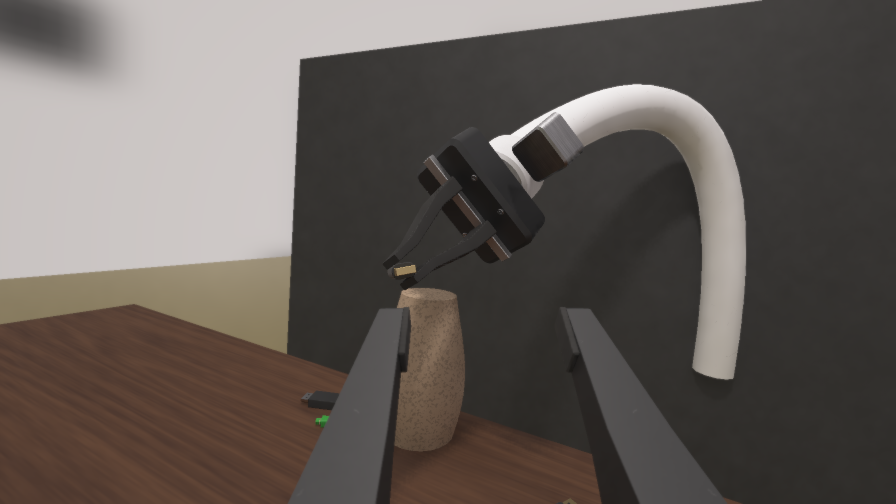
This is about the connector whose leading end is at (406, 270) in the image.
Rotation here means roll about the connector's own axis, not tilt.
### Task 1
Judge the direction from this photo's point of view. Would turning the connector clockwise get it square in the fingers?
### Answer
no
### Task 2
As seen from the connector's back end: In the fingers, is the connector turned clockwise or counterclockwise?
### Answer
counterclockwise
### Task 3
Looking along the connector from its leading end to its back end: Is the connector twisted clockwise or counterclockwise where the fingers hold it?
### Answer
clockwise
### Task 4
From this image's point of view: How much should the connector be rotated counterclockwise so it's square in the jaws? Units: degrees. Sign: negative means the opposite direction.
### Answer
30
